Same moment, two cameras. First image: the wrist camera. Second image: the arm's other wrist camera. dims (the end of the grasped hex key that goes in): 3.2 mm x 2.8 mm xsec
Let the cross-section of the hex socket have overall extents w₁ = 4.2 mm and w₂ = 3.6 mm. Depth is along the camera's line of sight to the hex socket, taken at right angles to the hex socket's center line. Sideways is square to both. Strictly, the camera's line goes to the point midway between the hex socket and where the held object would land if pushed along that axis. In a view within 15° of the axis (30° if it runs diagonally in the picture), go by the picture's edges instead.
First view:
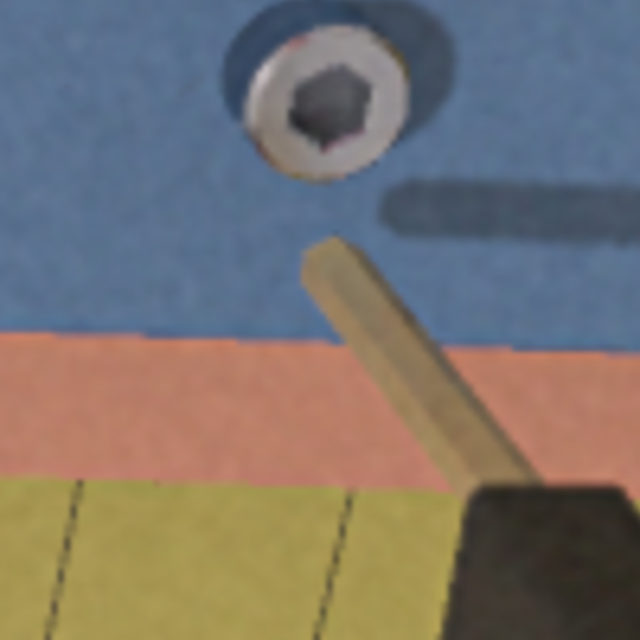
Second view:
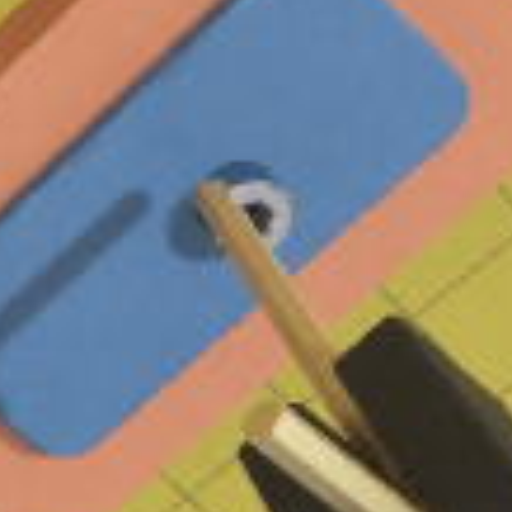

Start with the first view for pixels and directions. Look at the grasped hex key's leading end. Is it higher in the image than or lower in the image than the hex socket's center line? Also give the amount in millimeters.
Lower, 6.9 mm
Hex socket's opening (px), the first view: (332, 108)
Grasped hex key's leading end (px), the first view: (330, 263)
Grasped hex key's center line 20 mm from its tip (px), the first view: (473, 452)
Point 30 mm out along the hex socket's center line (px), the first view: (550, 376)
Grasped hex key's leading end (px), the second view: (210, 193)
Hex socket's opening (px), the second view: (252, 222)
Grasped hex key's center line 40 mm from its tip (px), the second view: (373, 439)
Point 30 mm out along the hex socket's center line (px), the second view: (377, 392)
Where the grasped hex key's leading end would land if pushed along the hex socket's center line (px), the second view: (201, 180)
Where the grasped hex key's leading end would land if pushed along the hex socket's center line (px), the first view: (314, 242)
